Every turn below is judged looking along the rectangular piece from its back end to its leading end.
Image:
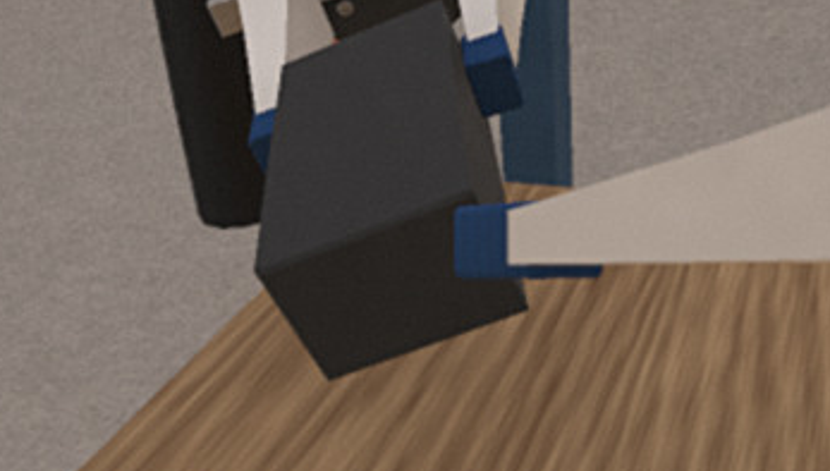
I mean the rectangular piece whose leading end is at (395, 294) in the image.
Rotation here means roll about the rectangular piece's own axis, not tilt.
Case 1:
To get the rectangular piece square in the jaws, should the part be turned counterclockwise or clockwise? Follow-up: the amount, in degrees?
3.3° counterclockwise
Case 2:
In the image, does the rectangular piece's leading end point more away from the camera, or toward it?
Toward
